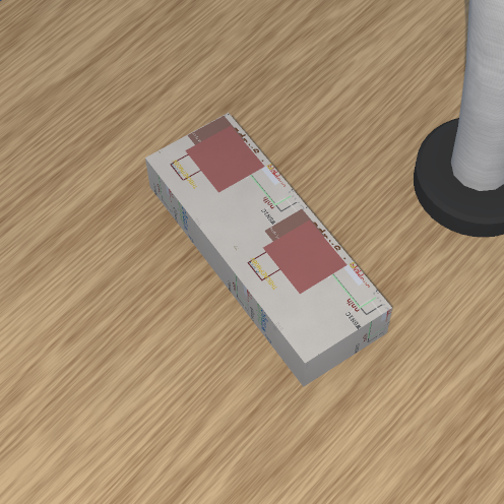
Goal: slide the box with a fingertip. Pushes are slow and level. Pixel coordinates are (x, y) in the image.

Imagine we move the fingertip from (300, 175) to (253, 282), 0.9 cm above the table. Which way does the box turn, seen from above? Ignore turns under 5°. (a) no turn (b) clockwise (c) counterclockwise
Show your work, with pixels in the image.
In the image, it goes mostly down.
The center of mass is at (264, 244). Projected to the push's height, it's at (264, 250).
The push's line passes through the center of mass.
Pushing down, through the center of mass, slides it with almost no turn.
Answer: a
